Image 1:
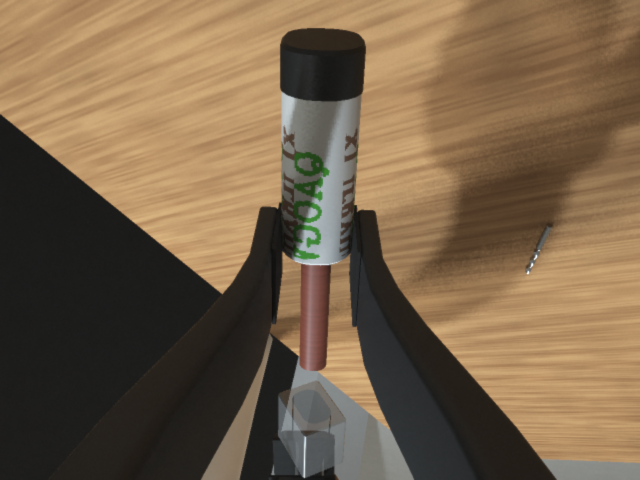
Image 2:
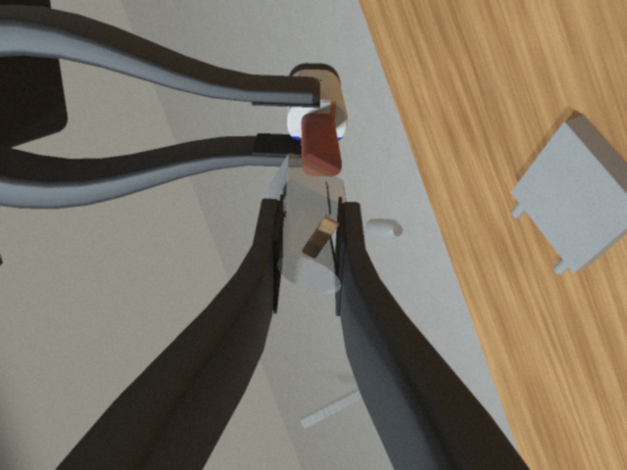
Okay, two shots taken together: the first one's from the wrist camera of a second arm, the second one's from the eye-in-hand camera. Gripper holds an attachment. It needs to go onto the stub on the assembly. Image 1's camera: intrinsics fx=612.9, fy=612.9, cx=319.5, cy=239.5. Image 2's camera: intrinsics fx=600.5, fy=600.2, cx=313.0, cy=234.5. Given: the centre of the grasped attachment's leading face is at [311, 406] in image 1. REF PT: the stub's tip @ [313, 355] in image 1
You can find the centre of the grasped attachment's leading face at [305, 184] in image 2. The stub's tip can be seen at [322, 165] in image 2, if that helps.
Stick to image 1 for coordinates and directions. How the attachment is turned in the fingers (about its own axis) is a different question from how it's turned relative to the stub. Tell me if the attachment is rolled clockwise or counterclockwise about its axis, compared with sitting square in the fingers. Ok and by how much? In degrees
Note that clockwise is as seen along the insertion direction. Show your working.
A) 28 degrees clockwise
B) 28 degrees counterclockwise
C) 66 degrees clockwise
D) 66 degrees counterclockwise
Across its leading end, its midline runs from [290, 413] to [332, 398]
Square in the fingers, that would run from [288, 405] to [334, 406]
So it's rolled about 28° clockwise
Answer: A
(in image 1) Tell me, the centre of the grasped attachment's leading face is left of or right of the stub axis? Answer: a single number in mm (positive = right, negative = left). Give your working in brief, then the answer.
Leading end at [311, 406], stub at [313, 355]
Gap along the axis ≈ 10.2 mm
Pushed straight on, it lands at [312, 368]
Its miss has a component of 0.1 px left
Scale that way ≈ 4.94 px/mm
Offset = 0.1 / 4.94 = 0.0 mm
Answer: 0.0
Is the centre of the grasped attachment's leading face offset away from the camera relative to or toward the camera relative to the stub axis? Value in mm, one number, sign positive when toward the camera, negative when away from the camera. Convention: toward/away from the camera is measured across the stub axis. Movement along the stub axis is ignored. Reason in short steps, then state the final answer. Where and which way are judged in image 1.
Image 1: leading end at [311, 406], stub at [313, 355]
Image 2: leading end at [305, 184], stub at [322, 165]
Let g be the gap along the axis, d the offset away from image 1's camera, and s the offset to the right in image 1
s ≈ 0.0 mm
In image 1 it looks 10.2 mm out along the axis: 0.75 g - 0.66 d = 10.2
In image 2 it looks -3.8 mm across the axis (right is positive): 0.99 d + 0.14 s = -3.8
Solving: g = 10.2 mm, d = -3.8 mm
Answer: 3.8
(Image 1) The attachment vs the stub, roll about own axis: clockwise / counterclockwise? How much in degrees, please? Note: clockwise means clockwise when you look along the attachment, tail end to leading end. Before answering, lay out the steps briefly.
Across its leading end, its midline runs from [290, 413] to [332, 398]
Matched to the stub, that would run from [288, 405] to [334, 406]
So it's rolled about 28° clockwise
Answer: clockwise, 28 degrees
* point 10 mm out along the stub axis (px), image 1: [312, 391]
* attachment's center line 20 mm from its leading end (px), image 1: [309, 470]
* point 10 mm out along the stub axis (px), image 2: [324, 184]
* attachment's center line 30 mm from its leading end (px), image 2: [308, 263]
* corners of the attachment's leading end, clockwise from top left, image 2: [289, 151], [344, 180], [320, 216], [266, 189]
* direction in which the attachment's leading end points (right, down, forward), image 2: [-0.03, -0.51, 0.86]
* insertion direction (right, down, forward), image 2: [-0.03, -0.51, 0.86]
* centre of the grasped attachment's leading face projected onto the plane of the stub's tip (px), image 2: [304, 164]
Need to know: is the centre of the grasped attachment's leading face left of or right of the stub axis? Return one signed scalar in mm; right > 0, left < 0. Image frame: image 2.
-3.9
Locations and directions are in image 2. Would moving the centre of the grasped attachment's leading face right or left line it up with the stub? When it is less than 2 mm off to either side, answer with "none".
right
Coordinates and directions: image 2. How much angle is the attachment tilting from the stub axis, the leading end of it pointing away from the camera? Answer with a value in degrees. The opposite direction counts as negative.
0
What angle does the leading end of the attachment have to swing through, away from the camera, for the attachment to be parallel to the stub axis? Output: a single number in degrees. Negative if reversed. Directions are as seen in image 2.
0
